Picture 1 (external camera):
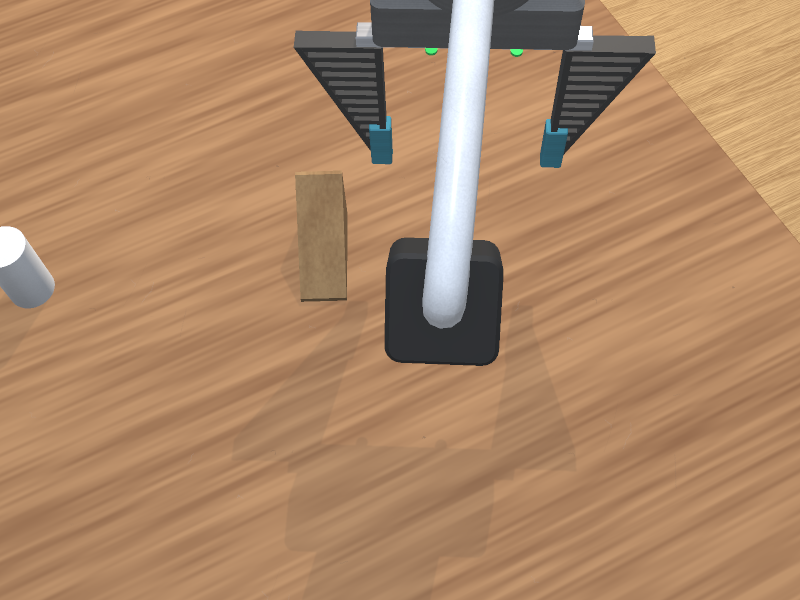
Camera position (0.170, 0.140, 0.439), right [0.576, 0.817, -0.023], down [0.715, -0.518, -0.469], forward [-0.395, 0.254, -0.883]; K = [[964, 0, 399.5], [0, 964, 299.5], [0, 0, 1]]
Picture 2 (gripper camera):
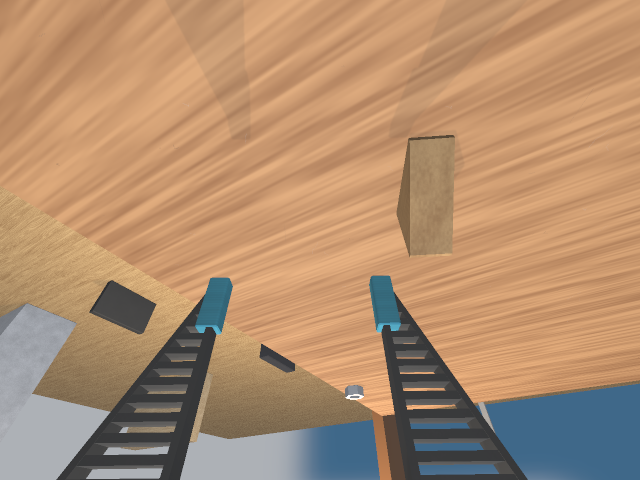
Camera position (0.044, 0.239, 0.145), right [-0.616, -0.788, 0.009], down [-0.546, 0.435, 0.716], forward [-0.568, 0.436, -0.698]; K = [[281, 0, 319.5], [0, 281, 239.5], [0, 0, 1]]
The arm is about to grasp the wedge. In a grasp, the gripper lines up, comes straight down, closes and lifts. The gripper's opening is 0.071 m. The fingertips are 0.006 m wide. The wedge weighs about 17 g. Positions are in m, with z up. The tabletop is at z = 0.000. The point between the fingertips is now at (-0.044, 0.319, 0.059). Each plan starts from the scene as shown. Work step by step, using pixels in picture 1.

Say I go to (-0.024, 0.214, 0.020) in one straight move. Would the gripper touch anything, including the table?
Path of the gripper's tip: (466, 158) to (314, 340)
Height above the table: 0.059 m to 0.020 m
Nothing is in the way.
Answer: No.

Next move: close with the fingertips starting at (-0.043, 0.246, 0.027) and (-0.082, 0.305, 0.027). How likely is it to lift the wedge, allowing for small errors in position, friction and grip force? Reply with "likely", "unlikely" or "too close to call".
Open fingertips: (345, 271) and (398, 161)
Their height above the table: 0.027 m
Way in: clear.
Between the pads: nothing. They close 0.011 m to the side of it.
Answer: unlikely

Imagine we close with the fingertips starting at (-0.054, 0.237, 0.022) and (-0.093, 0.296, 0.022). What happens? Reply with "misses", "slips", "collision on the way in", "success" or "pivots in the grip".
Open fingertips: (318, 269) and (372, 160)
Their height above the table: 0.022 m
Way in: clear.
The fingers overlap it by 0.011 m from their tips.
They meet a corner or a slope.
That's too steep for friction to hold.
Answer: slips

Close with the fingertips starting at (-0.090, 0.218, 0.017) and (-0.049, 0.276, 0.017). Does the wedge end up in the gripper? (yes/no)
Open fingertips: (251, 243) and (389, 243)
Their height above the table: 0.017 m
Way in: clear.
The fingers overlap it by 0.006 m from their tips.
Width at the pads: 0.023 m
Once gripped, the pads press on it head-on.
Weight: about 17 g
Center of mass: (322, 230), 0.010 m horizontally from the middle of where it's gripped
The pads can hold that.
Answer: yes

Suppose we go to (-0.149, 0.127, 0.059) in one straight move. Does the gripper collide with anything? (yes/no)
Path of the gripper's tip: (466, 158) to (8, 208)
Height above the table: 0.059 m to 0.059 m
Nothing is in the way.
Answer: no
